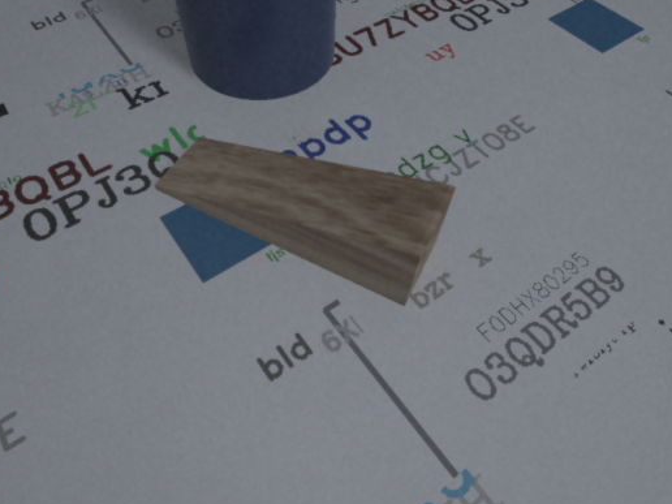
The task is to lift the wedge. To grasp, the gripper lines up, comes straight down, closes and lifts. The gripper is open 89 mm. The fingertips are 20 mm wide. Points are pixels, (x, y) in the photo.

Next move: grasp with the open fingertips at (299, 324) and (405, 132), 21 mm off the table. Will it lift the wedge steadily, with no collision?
Yes
